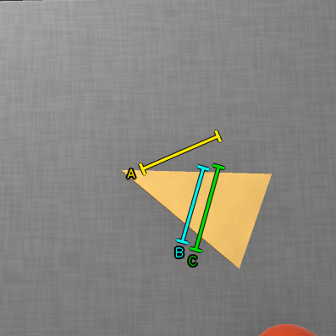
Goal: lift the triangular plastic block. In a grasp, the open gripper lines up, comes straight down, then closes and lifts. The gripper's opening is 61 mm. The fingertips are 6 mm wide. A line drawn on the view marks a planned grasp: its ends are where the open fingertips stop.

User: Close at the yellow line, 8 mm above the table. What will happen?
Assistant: A finger hits the triangular plastic block on the way in.
